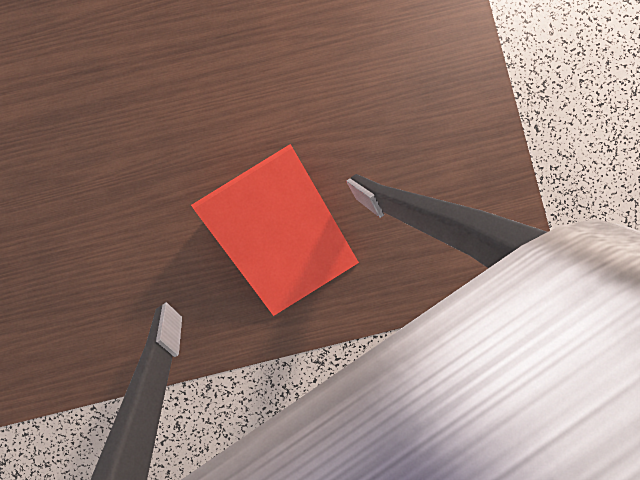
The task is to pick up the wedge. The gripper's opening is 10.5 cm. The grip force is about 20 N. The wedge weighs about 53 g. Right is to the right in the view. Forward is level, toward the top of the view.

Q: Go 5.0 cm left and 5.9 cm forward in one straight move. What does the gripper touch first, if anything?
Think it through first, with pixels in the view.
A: Path of the gripper's tip: [263, 249] to [163, 130]
Height above the table: 1.4 cm to 1.4 cm
Nothing is in the way.
Answer: Nothing
